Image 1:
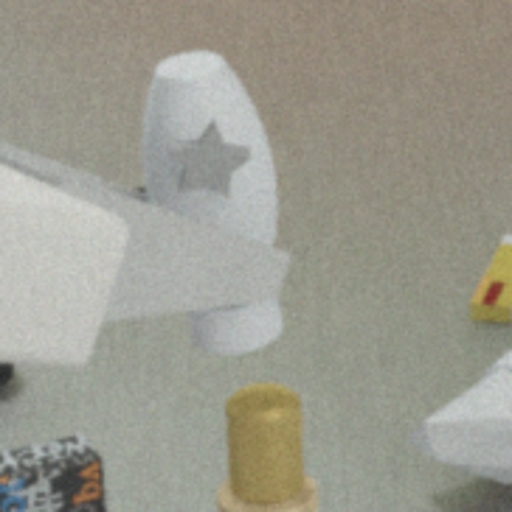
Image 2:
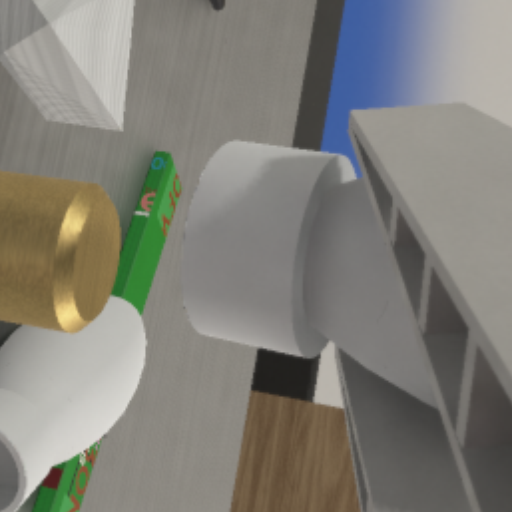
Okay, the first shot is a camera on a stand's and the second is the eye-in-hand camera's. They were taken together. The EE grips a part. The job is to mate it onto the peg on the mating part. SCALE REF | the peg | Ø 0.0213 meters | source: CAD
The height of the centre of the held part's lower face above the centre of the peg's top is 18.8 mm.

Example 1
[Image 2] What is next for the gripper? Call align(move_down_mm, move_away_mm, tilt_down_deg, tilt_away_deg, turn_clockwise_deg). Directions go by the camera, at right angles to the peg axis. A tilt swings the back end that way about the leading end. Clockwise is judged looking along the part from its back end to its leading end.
align(5.5, 5.8, -2, 7, 0)
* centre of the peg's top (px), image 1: (263, 397)
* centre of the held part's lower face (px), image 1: (237, 331)
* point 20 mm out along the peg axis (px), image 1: (260, 334)
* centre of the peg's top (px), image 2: (97, 260)
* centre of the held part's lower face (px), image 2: (221, 237)
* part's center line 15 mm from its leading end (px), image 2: (333, 257)
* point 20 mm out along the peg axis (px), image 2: (235, 281)
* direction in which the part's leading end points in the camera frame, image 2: [-0.87, -0.12, 0.47]
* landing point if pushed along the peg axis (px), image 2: (88, 218)
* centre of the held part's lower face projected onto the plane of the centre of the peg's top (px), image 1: (239, 390)

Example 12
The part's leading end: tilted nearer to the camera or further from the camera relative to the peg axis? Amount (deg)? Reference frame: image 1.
3° further
